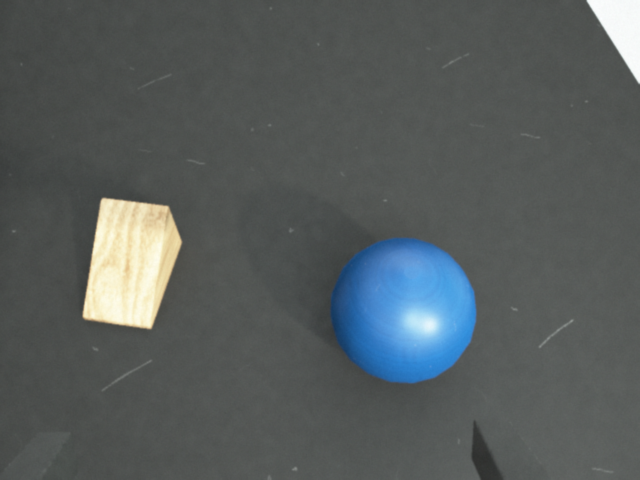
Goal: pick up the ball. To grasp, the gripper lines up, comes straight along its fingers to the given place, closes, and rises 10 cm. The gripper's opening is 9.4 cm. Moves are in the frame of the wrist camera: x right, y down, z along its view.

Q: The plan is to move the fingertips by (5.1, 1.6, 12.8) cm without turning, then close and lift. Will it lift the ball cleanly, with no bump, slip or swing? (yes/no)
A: no
